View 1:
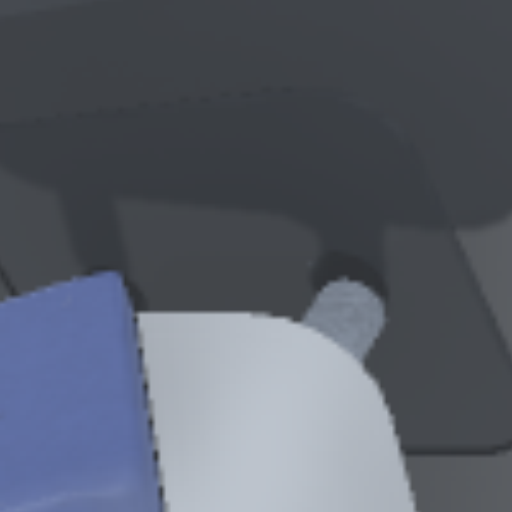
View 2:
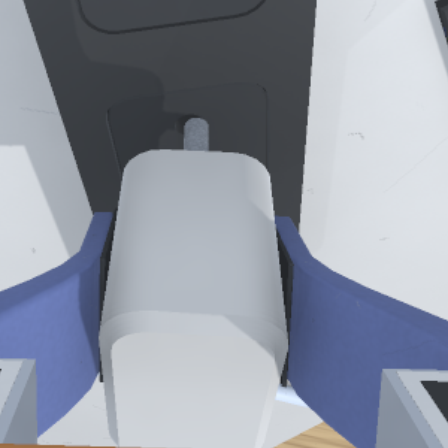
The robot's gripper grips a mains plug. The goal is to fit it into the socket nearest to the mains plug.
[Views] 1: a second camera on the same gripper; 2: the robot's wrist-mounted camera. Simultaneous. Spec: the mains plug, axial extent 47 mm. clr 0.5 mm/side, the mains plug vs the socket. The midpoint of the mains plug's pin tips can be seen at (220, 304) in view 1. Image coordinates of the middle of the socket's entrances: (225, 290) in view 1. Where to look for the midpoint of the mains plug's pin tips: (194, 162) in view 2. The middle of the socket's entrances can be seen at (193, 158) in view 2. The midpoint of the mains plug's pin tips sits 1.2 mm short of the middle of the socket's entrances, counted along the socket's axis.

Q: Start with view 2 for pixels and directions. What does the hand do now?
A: Swing the mains plug's tail end 7 degrees right and 6 degrees away from the camera, pivoting on its tip. Twist it 7 degrees counterclockwise, as seen from its tail end. Then guide it straight in.
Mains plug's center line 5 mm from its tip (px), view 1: (188, 348)
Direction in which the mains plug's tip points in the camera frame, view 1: [0.45, -0.61, 0.66]
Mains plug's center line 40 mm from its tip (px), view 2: (190, 355)
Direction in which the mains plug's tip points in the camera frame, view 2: [0.06, -0.63, 0.77]
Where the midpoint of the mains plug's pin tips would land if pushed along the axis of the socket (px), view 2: (193, 158)
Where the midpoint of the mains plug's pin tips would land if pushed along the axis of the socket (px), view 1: (227, 292)
